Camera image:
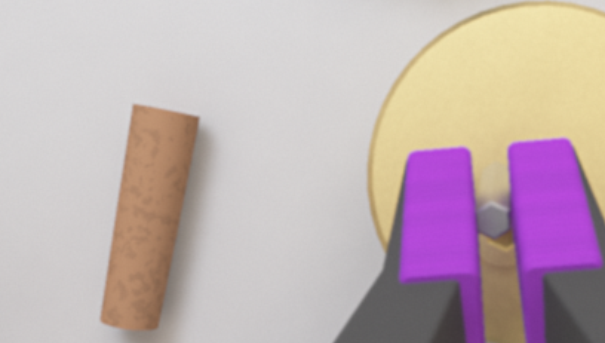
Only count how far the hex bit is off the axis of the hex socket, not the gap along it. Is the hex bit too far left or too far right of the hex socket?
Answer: left

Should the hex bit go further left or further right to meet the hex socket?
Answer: right

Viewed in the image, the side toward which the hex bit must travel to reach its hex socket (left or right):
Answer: Right

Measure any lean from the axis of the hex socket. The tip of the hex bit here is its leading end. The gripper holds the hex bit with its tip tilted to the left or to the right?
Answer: The tip is tilted to the right.

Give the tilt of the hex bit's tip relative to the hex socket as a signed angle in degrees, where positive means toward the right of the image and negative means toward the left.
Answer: +2°

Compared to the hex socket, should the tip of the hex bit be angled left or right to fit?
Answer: Left.

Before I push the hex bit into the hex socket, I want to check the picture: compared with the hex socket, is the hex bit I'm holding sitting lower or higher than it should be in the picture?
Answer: higher

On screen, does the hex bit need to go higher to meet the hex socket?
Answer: No

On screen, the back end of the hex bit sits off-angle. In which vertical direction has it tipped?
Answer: Down

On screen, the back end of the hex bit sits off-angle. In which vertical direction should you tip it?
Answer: Up
